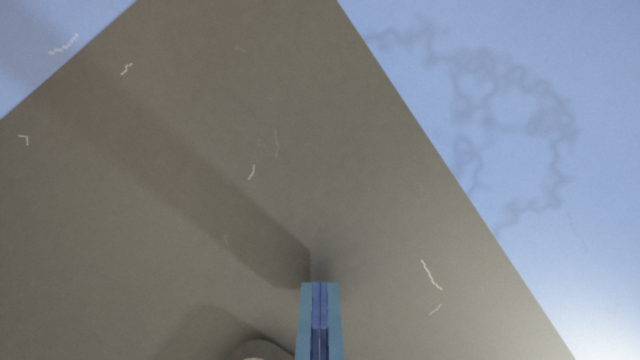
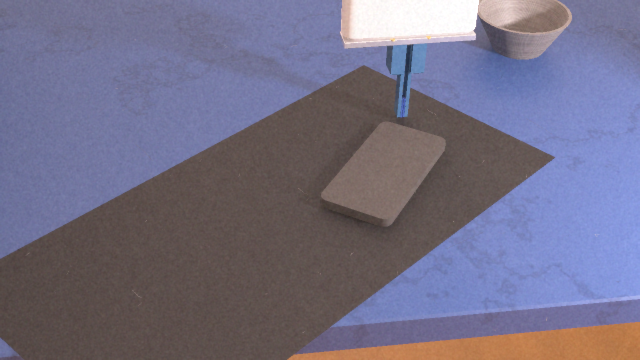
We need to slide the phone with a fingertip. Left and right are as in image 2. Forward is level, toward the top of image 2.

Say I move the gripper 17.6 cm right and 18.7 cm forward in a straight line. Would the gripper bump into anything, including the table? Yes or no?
Yes
